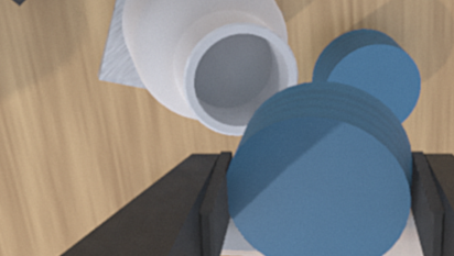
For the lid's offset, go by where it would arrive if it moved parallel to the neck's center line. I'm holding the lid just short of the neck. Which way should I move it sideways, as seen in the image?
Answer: Left.
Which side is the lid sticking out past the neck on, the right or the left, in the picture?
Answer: right
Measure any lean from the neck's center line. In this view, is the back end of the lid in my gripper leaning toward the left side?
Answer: Yes
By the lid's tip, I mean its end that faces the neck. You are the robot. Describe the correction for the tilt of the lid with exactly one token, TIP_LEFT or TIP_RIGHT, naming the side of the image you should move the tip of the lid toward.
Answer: TIP_LEFT
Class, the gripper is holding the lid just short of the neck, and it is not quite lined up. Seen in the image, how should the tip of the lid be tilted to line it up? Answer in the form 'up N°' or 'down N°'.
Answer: down 9°
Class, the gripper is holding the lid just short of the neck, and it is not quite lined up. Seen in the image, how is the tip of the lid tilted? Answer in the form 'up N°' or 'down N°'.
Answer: up 9°
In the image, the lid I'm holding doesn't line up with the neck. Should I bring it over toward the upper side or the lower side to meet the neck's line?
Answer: upper
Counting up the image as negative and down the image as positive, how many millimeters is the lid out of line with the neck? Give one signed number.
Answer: +6.3 mm
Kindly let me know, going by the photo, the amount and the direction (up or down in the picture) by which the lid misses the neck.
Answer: Down, 6.3 mm
